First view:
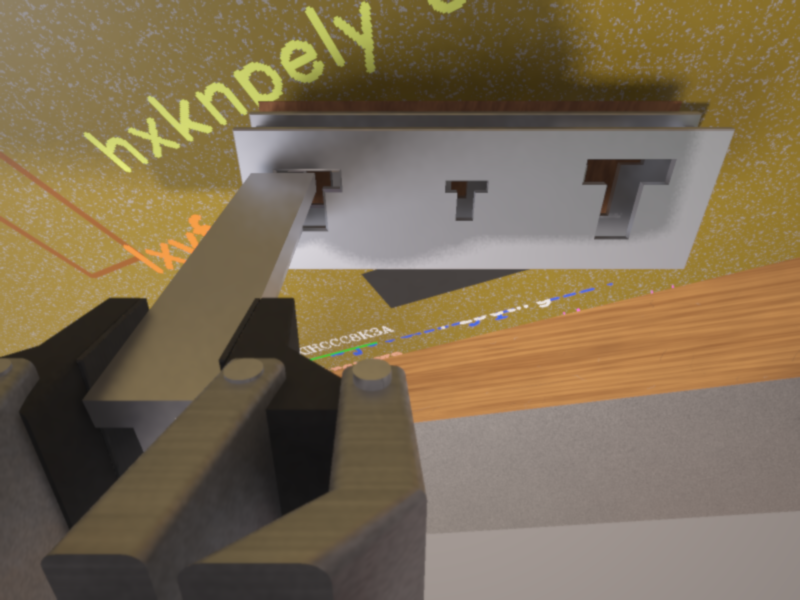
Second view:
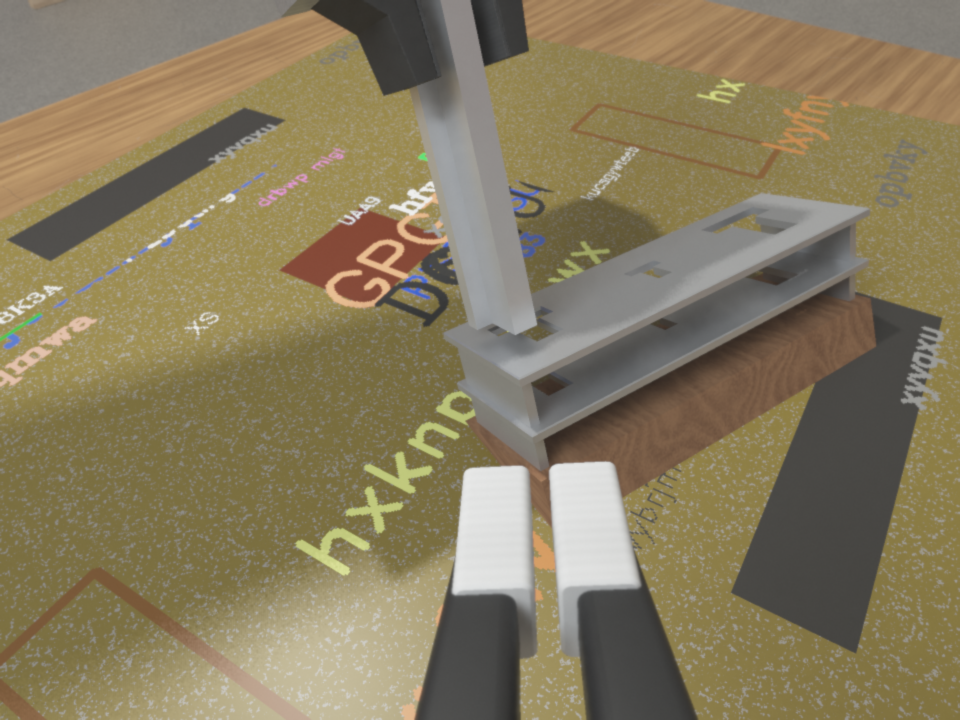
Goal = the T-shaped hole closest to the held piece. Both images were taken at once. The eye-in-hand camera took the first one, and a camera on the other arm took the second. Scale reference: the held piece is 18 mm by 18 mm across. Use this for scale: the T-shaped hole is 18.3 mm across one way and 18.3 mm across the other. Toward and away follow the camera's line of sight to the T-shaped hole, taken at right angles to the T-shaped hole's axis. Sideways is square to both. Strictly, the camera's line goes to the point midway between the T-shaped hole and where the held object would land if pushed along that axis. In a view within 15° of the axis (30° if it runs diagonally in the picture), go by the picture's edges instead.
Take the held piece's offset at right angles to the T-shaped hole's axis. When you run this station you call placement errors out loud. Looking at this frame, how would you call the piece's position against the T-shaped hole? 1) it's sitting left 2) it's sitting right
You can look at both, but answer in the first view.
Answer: 1
